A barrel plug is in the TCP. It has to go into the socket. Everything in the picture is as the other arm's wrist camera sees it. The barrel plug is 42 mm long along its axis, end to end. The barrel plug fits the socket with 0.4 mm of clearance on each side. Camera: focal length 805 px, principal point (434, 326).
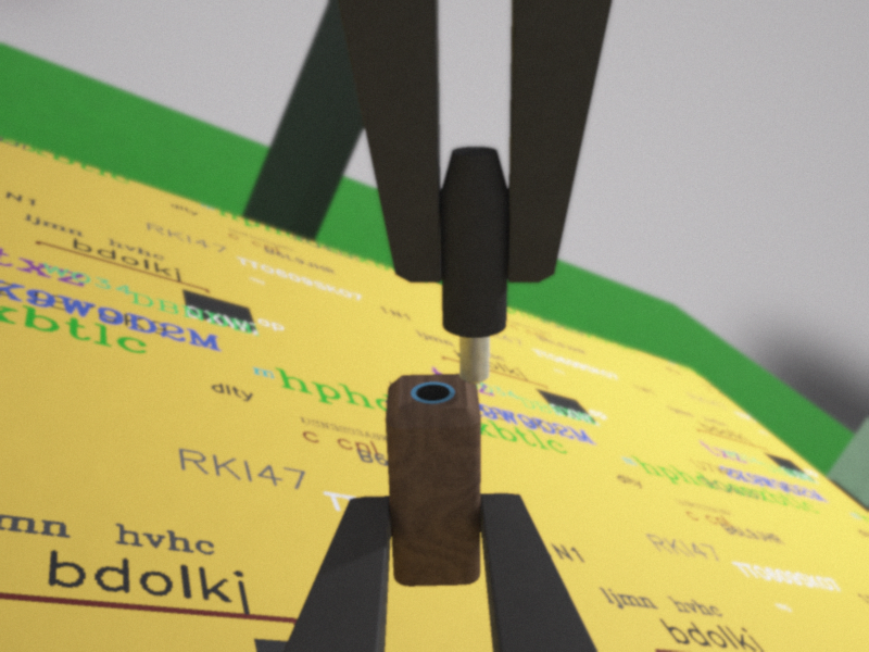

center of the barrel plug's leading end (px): (474, 379)
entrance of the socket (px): (432, 392)
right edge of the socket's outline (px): (450, 392)
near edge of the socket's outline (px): (432, 401)
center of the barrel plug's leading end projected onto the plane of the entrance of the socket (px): (474, 387)

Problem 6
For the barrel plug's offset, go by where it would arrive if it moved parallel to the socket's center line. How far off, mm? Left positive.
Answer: -7.6 mm

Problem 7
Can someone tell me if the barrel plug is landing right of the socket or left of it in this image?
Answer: It's landing right of it.

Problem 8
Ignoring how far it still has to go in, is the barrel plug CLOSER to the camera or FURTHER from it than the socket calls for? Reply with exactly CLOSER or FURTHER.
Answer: FURTHER

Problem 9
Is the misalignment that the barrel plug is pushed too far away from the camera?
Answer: Yes
